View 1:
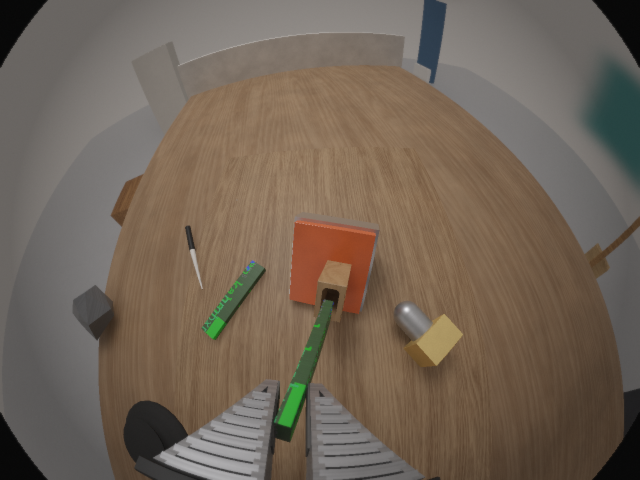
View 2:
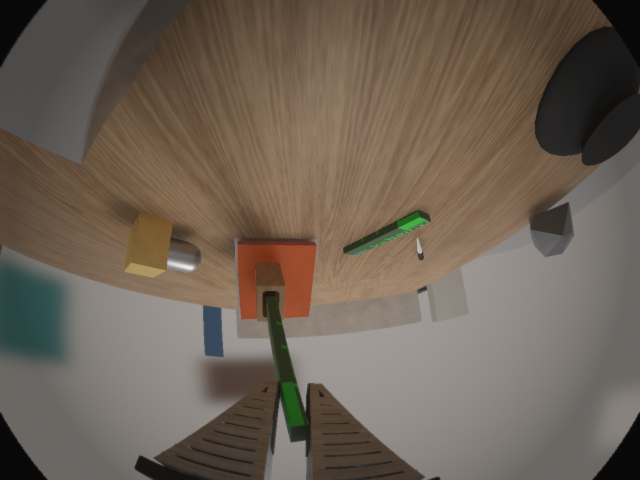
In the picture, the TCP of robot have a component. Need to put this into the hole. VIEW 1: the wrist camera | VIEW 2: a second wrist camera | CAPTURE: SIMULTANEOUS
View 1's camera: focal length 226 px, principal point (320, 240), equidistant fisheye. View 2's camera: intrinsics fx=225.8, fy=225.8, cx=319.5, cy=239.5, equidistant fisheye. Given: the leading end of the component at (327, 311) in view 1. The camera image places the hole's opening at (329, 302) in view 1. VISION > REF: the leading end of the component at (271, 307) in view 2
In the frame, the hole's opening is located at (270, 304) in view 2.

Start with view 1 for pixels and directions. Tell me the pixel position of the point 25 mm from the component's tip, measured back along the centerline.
(317, 337)
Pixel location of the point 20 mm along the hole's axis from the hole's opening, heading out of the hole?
(322, 322)
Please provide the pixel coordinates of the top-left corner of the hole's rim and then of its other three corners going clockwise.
(322, 287), (340, 290), (335, 317), (319, 314)
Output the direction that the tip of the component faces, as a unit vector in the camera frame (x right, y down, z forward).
[0.21, -0.29, 0.93]
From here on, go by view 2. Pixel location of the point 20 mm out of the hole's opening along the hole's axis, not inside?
(274, 324)
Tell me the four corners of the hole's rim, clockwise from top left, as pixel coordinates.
(262, 291), (279, 290), (278, 317), (262, 317)
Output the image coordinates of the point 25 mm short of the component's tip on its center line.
(276, 334)
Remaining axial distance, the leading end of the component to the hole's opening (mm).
6 mm
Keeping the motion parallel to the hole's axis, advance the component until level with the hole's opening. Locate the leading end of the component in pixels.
(270, 301)
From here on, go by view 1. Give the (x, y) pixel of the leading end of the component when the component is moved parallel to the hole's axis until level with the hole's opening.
(328, 305)
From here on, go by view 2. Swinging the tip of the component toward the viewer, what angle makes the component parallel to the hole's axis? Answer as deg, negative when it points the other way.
0.0
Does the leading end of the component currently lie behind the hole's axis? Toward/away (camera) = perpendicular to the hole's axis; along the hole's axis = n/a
no
